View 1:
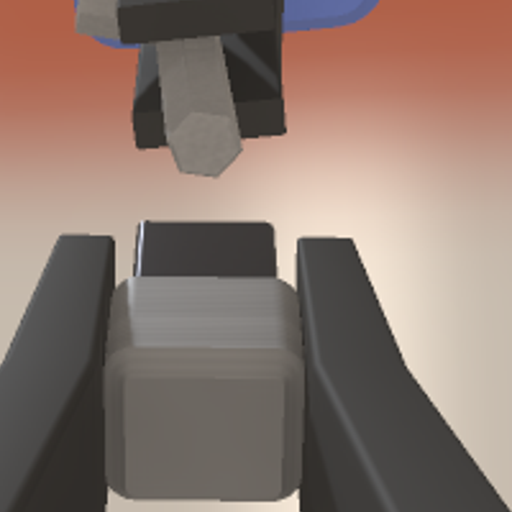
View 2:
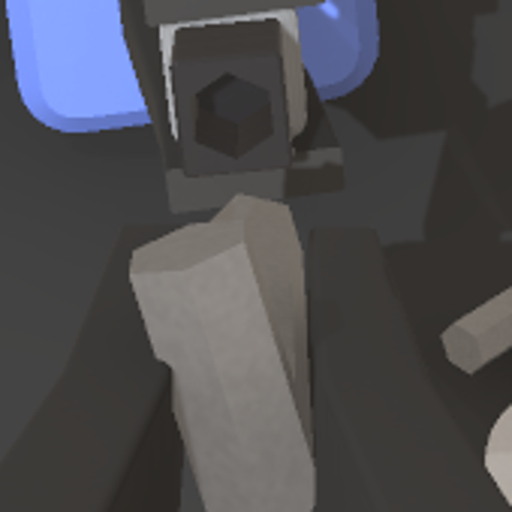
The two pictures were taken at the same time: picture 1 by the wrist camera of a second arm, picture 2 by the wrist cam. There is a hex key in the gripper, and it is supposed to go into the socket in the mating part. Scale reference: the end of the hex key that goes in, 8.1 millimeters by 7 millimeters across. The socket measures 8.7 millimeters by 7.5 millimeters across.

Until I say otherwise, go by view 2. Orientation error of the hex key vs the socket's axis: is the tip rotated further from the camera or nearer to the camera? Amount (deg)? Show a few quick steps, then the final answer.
Tip at (252, 238)
30 mm back along its center line: (250, 392)
If it were straight, that would be at (250, 423)
The difference has a component of 30.2 px nearer to the camera
At about 13.91 px/mm, that's 30.2 / 13.91 = 2.2 mm
Its back end leans asin(2.2 / 30) = 4° that way, so its tip points further from the camera
=> Further, 4°
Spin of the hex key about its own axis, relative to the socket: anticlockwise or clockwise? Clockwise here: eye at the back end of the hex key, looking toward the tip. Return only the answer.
Anticlockwise
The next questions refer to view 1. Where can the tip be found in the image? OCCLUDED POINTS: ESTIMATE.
(205, 147)
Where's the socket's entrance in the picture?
(205, 273)
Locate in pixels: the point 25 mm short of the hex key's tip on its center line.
(190, 55)
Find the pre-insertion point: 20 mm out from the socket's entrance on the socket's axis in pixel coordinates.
(206, 169)
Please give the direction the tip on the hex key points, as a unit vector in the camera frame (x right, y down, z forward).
[0.06, 0.38, -0.92]
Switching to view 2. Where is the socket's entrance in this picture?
(231, 116)
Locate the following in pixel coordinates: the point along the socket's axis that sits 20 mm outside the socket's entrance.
(228, 197)
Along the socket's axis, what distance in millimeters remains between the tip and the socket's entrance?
29.4 mm
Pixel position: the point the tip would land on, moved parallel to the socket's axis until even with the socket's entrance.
(254, 112)
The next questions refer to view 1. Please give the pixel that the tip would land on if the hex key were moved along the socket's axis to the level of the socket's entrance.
(203, 294)
